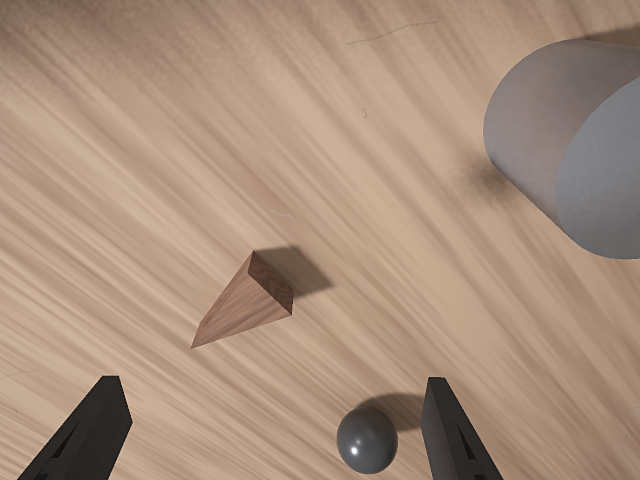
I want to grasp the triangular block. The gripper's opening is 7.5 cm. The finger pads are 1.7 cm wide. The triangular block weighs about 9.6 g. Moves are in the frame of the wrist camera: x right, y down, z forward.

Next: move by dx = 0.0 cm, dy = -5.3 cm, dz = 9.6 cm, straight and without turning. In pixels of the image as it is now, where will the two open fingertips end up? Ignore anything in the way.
[216, 212] and [374, 214]

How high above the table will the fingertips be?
-0.6 cm

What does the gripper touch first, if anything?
The table

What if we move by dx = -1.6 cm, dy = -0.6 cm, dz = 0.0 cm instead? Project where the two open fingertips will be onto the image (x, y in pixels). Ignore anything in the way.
[64, 375] and [362, 376]

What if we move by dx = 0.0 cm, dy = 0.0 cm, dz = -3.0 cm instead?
[50, 462] and [464, 463]

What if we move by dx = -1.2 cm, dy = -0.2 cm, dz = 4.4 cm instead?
[148, 349] and [359, 350]
